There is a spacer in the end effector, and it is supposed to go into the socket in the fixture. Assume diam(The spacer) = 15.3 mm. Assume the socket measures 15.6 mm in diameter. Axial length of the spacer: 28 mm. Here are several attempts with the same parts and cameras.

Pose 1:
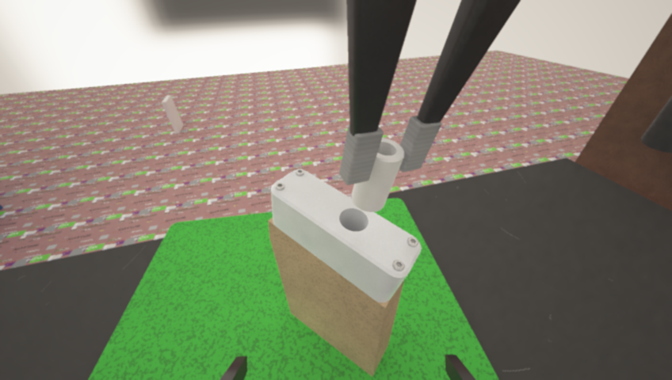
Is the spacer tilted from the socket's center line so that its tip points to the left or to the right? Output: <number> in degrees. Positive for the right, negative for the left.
0

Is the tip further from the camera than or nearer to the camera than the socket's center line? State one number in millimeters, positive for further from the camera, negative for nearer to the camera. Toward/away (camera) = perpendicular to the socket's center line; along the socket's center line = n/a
-4.0

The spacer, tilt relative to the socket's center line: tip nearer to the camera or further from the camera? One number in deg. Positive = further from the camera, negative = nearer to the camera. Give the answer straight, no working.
0

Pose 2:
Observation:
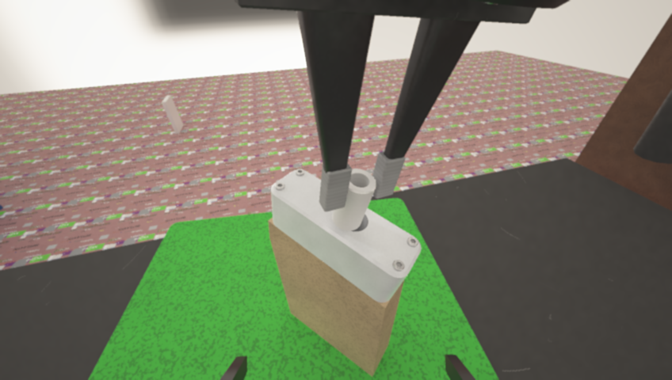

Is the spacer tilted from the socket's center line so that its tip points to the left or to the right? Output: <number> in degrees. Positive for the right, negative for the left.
-2

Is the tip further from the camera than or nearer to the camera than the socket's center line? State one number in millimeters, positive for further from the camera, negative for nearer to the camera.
-2.2

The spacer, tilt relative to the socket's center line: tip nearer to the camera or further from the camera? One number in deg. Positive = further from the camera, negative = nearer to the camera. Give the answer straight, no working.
2

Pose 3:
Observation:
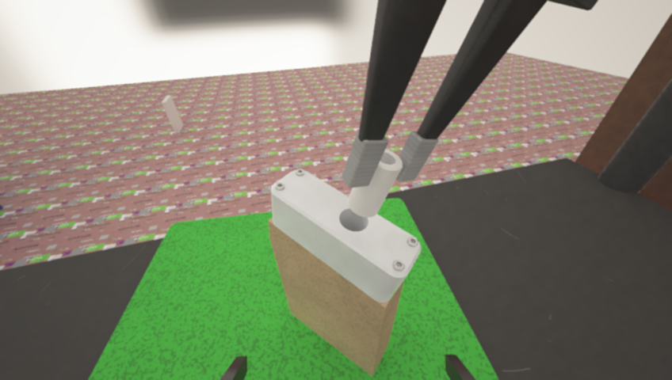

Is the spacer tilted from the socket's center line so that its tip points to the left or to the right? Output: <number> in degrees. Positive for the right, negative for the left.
-6

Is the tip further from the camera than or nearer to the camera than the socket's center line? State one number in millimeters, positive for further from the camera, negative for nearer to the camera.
-2.3

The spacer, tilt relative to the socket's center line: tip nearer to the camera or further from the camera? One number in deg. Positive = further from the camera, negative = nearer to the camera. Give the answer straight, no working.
-5

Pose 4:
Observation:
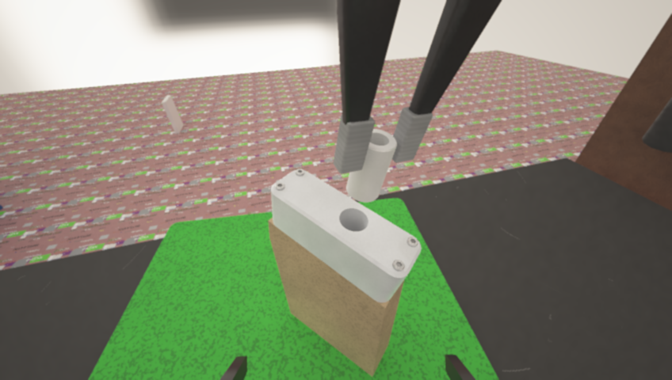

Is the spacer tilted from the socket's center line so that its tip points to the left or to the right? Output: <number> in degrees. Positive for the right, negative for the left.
0

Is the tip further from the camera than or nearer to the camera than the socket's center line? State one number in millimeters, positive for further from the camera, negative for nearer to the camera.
0.0

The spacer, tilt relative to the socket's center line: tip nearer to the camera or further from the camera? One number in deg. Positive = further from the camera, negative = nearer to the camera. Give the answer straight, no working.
0

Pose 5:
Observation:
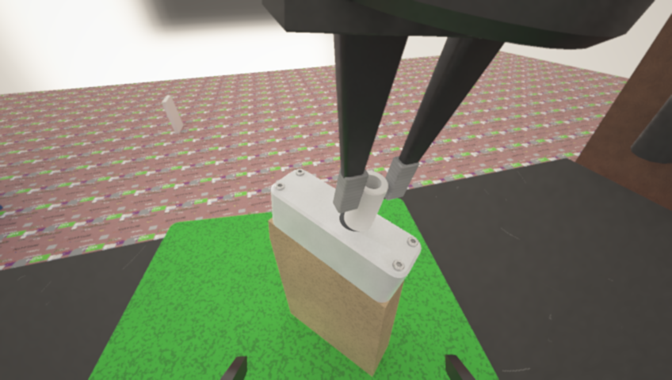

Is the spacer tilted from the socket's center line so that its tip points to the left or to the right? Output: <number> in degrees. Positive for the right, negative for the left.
-1

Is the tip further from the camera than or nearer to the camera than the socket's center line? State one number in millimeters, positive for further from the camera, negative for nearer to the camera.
0.9

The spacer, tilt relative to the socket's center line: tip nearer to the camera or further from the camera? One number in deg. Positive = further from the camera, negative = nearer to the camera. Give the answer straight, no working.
2

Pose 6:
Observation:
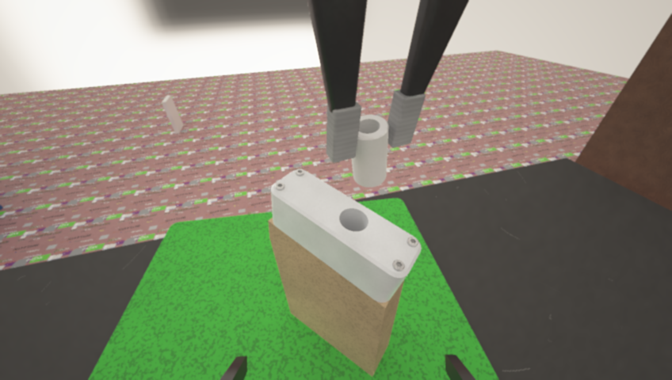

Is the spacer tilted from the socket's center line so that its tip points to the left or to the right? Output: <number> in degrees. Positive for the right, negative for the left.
12

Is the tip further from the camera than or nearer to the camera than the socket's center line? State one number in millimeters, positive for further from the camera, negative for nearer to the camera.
6.6

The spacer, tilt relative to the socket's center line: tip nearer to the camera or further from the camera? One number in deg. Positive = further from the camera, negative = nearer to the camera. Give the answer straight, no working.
11

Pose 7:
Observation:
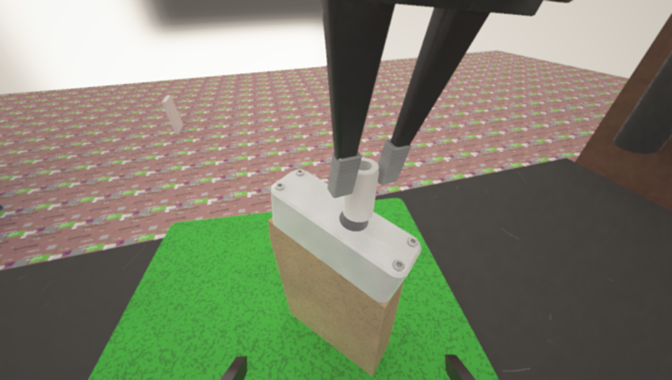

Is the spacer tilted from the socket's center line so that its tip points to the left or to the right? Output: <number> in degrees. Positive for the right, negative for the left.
8

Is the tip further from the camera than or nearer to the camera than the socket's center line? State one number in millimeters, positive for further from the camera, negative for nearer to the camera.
2.2

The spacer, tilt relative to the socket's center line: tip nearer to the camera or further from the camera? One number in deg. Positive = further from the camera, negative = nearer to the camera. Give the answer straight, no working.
-7
